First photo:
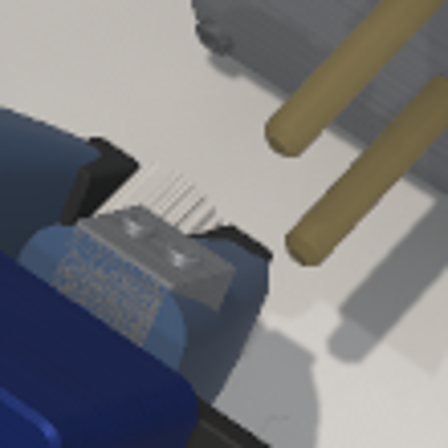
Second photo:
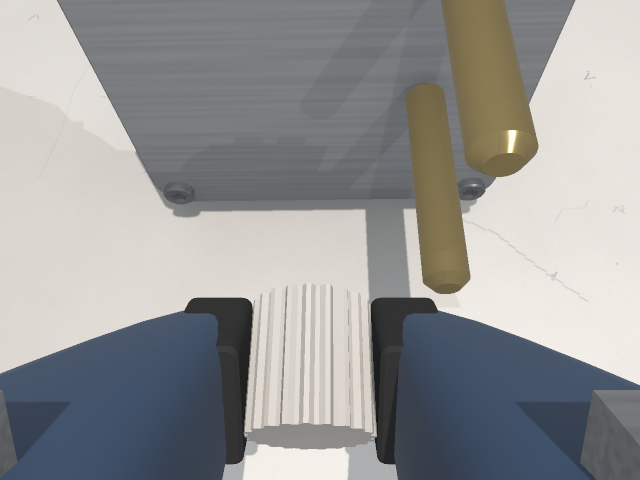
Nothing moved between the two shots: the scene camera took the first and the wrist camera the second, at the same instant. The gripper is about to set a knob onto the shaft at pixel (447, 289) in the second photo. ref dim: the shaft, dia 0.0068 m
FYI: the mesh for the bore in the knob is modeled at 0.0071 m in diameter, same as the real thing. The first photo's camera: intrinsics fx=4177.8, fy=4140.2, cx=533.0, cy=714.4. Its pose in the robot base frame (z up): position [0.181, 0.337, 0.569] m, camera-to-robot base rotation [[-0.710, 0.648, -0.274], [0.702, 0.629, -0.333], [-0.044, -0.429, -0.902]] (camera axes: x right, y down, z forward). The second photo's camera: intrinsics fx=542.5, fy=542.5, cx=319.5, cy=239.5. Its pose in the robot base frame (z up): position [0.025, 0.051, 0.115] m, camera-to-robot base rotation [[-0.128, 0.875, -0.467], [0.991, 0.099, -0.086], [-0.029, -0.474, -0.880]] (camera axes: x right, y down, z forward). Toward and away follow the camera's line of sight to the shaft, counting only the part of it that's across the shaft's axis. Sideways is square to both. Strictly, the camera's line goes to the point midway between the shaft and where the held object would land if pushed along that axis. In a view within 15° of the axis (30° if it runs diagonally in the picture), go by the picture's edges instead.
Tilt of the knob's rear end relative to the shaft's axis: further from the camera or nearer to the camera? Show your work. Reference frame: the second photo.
If it were straight, the knob would be seen about 69° from end-on
It's seen about 67° from end-on
Its rear end leans 69 - 67 = 2° nearer to the camera, so its leading end points further from the camera
Answer: nearer
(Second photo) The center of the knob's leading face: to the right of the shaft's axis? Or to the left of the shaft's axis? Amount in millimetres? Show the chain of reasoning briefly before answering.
Leading end at (312, 308), shaft at (447, 289)
Gap along the axis ≈ 2.8 mm
Pushed straight on, it lands at (312, 290)
Its miss has a component of 135.2 px to the left
Scale that way ≈ 6.97 px/mm
Offset = 135.2 / 6.97 = 19.4 mm
Answer: 19.4 mm left
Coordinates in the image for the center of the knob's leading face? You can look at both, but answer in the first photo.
(183, 204)
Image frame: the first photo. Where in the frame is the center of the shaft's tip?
(296, 256)
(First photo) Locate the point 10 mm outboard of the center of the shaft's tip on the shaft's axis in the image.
(253, 303)
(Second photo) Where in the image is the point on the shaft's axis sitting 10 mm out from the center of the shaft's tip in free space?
(455, 357)
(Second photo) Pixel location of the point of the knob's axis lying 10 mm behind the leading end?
(310, 378)
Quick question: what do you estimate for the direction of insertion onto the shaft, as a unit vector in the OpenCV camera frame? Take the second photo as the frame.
[0.00, -0.88, 0.47]
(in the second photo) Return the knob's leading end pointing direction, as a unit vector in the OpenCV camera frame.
[0.01, -0.86, 0.51]
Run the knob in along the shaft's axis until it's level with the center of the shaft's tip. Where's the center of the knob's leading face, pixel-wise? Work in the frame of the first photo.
(196, 191)
